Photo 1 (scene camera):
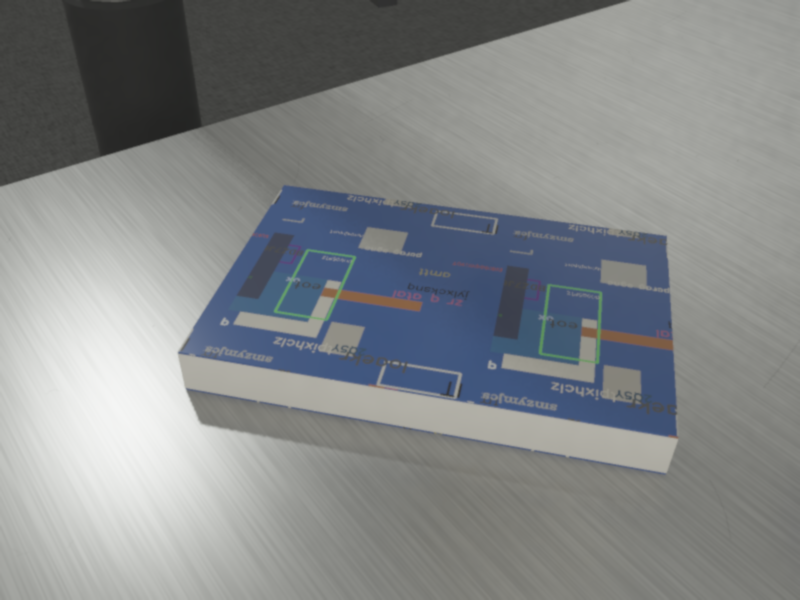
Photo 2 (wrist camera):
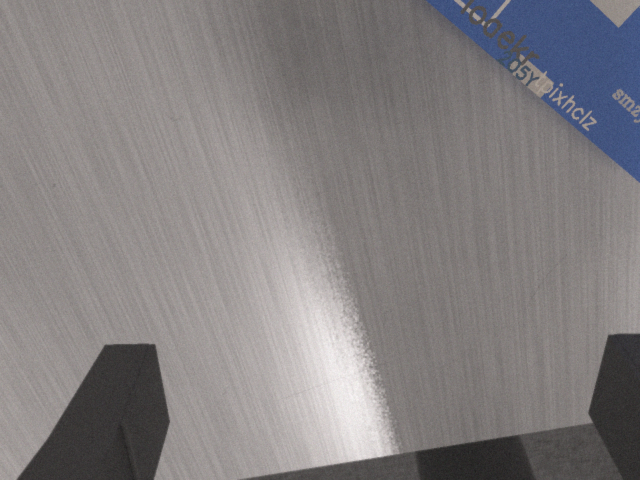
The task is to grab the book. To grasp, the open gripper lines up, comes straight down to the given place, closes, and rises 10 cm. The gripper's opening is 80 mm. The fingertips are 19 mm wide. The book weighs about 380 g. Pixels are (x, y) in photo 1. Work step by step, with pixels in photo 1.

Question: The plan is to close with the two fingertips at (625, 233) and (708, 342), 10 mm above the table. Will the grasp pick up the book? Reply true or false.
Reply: Way in: clear.
The fingers overlap it by 10 mm from their tips.
They meet a corner or a slope.
That's too steep for friction to hold.
Answer: false
